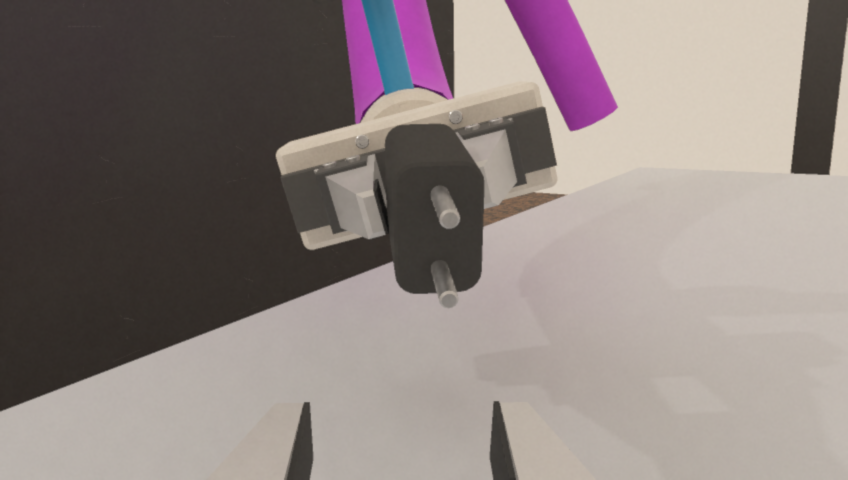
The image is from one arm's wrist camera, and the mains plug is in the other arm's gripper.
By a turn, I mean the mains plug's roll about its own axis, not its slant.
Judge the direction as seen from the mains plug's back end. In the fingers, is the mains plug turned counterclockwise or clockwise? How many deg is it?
Counterclockwise, 14°
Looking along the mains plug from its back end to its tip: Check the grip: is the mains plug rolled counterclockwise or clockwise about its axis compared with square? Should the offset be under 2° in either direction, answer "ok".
Counterclockwise
